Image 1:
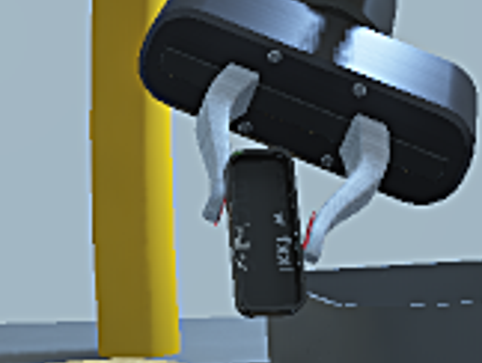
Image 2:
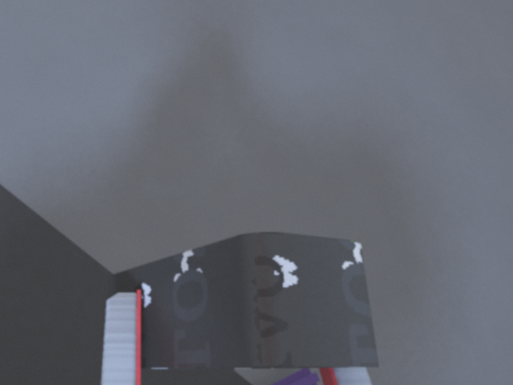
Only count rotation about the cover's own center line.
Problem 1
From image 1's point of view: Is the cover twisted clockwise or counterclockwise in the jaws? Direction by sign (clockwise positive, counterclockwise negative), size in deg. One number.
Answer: -27
